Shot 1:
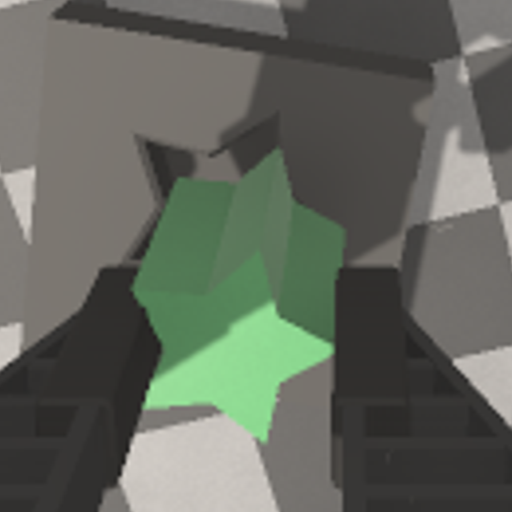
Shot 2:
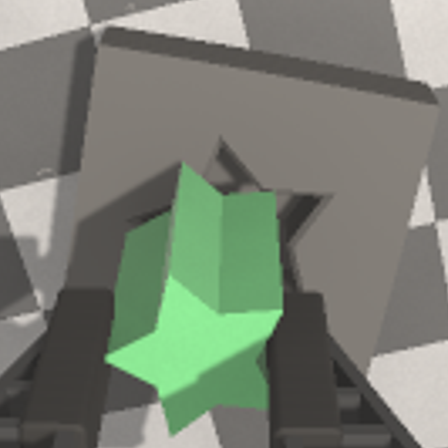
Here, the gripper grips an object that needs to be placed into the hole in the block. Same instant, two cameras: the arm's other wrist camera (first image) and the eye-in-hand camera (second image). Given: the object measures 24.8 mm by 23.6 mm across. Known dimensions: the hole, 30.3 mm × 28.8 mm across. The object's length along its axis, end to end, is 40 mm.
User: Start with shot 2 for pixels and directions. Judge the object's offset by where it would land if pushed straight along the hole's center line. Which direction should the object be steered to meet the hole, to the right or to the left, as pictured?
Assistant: It should be steered to the right.

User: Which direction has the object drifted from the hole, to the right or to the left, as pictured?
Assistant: It has drifted to the left.

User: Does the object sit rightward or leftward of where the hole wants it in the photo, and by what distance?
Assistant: Leftward, 4.3 mm

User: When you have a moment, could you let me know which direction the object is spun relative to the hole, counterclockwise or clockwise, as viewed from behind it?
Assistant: Counterclockwise

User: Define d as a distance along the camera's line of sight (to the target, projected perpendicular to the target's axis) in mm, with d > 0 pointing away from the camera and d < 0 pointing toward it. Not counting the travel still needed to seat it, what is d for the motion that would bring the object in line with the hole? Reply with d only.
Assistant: 1.2

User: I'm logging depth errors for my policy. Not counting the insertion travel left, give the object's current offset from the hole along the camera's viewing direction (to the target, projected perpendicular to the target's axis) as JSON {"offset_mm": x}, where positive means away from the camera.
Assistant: {"offset_mm": -1.2}
